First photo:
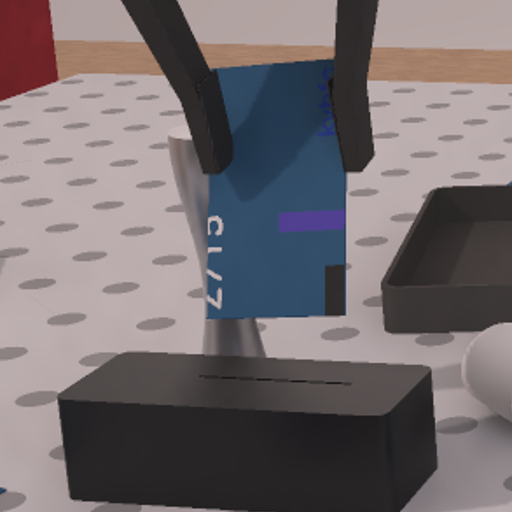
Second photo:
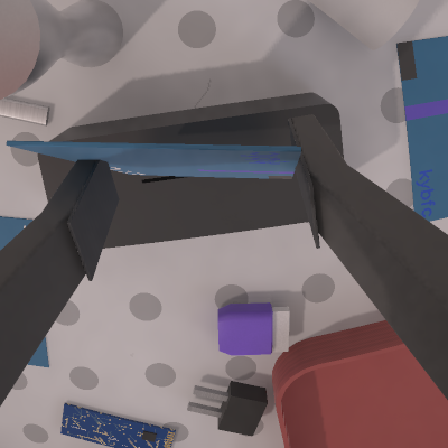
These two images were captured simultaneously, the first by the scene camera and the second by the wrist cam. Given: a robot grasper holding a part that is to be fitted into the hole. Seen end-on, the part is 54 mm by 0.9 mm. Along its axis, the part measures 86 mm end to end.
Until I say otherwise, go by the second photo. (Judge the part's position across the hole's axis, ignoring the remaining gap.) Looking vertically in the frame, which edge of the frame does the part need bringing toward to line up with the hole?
The bottom edge
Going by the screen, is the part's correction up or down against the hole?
The correction is down on the screen.
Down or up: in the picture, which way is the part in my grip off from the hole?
up
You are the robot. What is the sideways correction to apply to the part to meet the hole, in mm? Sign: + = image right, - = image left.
+0.7 mm
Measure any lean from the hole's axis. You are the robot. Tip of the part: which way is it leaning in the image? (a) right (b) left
a
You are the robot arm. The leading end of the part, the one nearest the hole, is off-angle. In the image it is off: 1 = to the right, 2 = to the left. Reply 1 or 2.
1
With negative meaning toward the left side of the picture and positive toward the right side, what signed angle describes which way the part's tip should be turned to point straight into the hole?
-6°
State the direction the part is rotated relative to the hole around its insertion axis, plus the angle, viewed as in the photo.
clockwise, 9°
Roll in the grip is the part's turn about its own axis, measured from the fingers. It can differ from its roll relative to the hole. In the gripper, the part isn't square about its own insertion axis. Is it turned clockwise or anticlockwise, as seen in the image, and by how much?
clockwise, 11°
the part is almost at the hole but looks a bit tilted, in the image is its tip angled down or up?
its tip is angled down.
